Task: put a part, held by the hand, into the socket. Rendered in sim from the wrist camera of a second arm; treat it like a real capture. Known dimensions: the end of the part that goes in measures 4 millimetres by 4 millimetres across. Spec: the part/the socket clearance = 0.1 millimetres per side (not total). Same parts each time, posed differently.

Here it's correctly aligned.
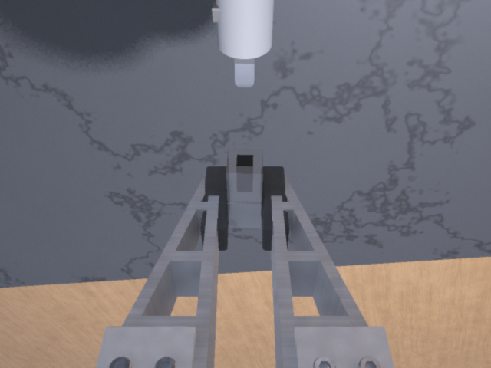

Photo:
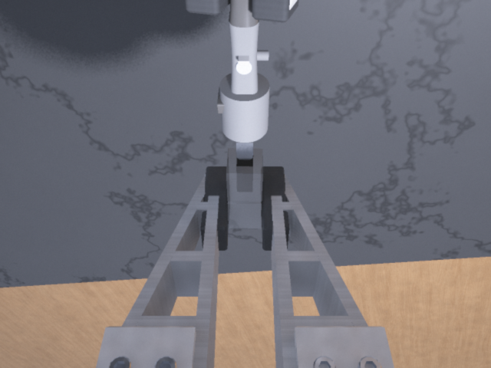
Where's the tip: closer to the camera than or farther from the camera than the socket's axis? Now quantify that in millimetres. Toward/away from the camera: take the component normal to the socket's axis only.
0.0 mm
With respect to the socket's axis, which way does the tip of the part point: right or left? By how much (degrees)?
0 degrees
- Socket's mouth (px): [244, 160]
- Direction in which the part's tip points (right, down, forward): [0.00, 0.68, 0.73]

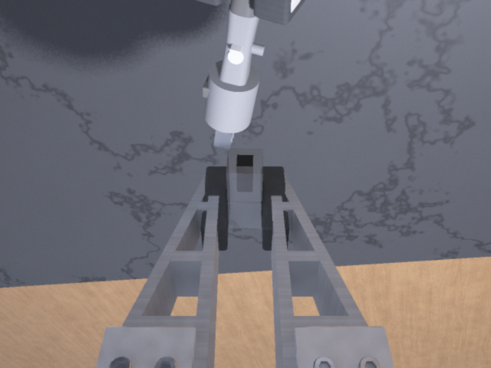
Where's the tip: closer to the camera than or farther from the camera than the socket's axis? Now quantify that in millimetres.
Farther, 0.8 mm
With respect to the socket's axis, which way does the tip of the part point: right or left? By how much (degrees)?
Left, 9 degrees
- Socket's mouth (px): [244, 160]
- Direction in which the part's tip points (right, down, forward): [-0.15, 0.65, 0.75]

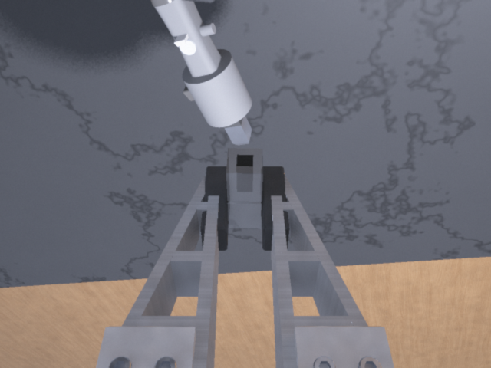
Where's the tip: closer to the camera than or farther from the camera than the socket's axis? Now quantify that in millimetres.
Closer, 3.4 mm
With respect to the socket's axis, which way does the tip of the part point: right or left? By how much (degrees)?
Right, 21 degrees
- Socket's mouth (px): [244, 160]
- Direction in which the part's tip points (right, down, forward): [0.36, 0.65, 0.67]

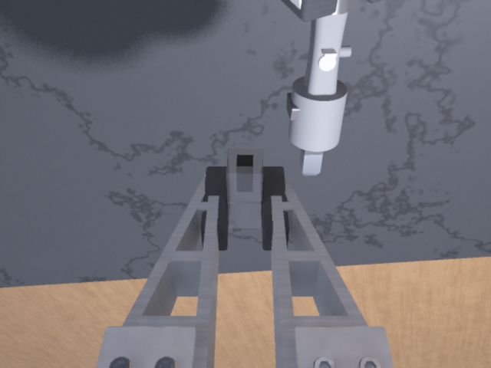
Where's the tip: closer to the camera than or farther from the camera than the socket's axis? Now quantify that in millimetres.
Closer, 8.7 mm
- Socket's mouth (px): [244, 160]
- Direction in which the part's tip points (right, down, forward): [-0.01, 0.78, 0.62]

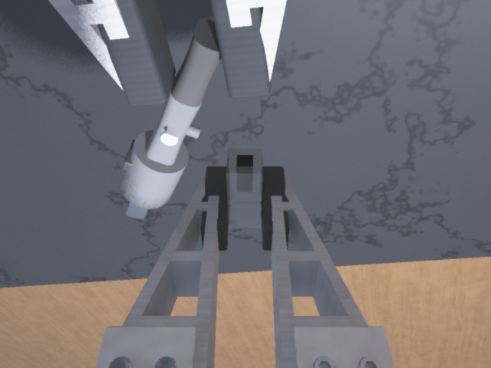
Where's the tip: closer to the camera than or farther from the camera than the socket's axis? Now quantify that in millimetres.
Closer, 13.1 mm
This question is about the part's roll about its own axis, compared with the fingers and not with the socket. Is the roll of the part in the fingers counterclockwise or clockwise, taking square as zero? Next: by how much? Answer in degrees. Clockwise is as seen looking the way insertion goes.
0 degrees
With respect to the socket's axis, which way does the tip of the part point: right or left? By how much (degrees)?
Left, 24 degrees
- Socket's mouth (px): [244, 160]
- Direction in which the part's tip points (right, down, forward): [-0.41, 0.62, 0.67]
